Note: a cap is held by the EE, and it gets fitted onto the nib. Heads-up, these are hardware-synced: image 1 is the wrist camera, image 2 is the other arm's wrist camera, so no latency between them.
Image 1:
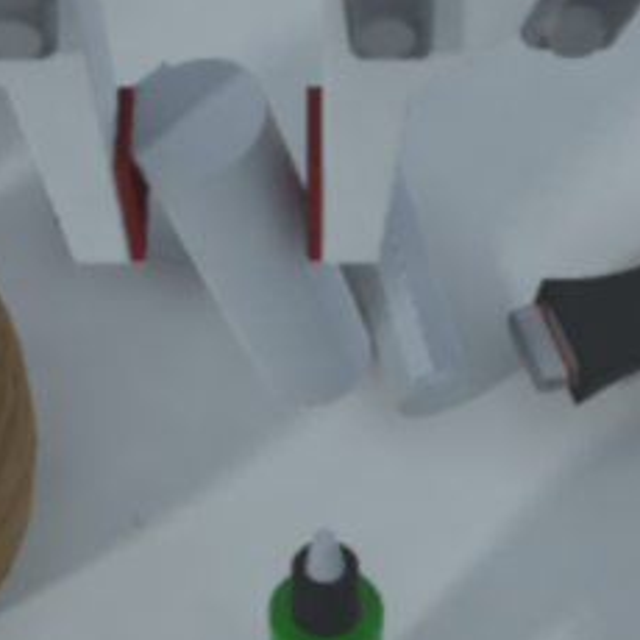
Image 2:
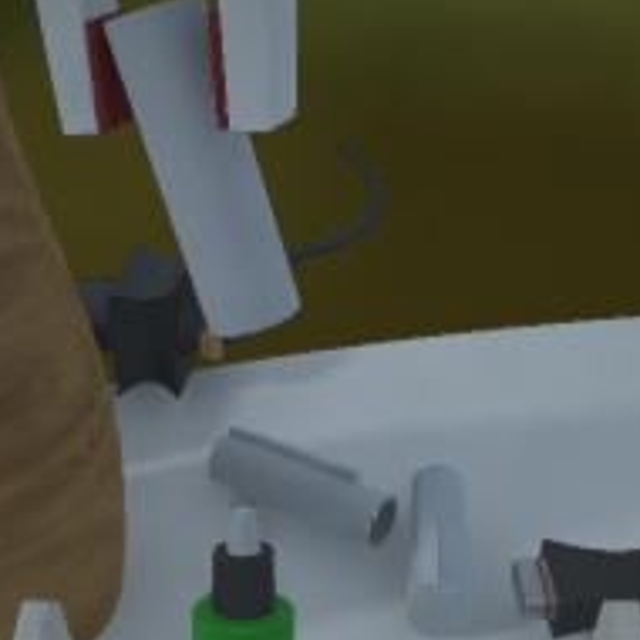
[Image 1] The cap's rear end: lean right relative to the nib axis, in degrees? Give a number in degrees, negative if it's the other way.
-13.0
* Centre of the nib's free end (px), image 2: x=243, y=510
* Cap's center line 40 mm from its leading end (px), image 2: x=170, y=60
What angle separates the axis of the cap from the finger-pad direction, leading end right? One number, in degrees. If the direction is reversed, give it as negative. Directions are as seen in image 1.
13.6
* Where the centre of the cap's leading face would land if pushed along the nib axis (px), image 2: x=252, y=499
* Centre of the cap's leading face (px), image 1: x=315, y=356
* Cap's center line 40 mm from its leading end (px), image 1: x=220, y=167
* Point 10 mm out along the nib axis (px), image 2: x=244, y=446
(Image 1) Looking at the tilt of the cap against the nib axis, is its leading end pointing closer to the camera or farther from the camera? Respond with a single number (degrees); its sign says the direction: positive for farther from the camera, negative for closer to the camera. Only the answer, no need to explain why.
15.9
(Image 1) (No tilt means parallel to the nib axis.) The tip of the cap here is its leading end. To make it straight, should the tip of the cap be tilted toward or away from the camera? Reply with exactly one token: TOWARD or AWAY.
TOWARD
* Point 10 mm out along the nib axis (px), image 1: x=323, y=489
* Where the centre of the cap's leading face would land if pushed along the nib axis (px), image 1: x=318, y=505
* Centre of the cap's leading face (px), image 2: x=255, y=317
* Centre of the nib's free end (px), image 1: x=324, y=537
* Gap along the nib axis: 28.4 mm
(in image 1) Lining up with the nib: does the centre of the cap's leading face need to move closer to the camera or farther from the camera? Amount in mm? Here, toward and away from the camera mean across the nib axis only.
Closer, 5.6 mm
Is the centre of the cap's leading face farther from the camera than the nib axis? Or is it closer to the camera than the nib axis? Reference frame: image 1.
Farther
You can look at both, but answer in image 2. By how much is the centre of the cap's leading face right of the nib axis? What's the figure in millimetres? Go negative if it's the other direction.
1.4
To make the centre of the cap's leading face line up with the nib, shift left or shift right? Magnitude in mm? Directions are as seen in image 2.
Left, 1.4 mm
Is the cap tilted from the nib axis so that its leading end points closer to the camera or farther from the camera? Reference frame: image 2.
Farther
